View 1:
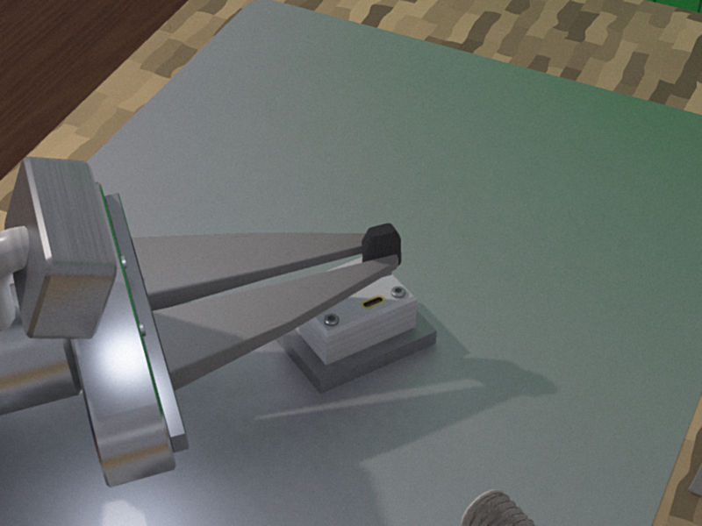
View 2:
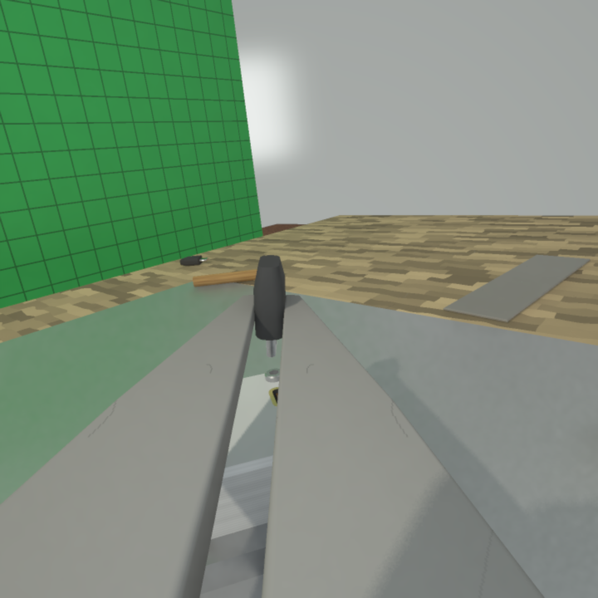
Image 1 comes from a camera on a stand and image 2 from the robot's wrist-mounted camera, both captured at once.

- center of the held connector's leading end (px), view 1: (382, 275)
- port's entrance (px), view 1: (373, 302)
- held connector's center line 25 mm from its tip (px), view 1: (381, 232)
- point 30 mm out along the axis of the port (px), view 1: (375, 244)
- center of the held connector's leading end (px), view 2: (271, 350)
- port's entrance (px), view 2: (279, 396)
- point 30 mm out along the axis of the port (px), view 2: (265, 295)
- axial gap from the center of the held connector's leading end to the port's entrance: 12.7 mm
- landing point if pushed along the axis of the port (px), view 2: (277, 390)
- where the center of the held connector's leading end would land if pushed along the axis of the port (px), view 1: (381, 299)
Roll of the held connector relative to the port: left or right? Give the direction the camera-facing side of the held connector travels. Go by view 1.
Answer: left
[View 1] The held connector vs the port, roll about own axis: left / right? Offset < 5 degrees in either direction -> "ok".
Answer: left
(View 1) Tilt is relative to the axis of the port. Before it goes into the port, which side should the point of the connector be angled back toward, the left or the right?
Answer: It should be angled back toward the left.
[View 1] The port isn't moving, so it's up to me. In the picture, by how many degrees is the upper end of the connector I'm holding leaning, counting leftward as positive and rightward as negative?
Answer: 3.1°
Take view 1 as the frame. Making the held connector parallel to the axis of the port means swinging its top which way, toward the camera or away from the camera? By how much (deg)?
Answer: away, 7.6 degrees
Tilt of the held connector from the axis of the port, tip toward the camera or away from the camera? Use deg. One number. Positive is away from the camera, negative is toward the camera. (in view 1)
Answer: 7.6
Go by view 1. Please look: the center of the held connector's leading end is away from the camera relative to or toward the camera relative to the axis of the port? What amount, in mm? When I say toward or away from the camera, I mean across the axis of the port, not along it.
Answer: away, 1.9 mm
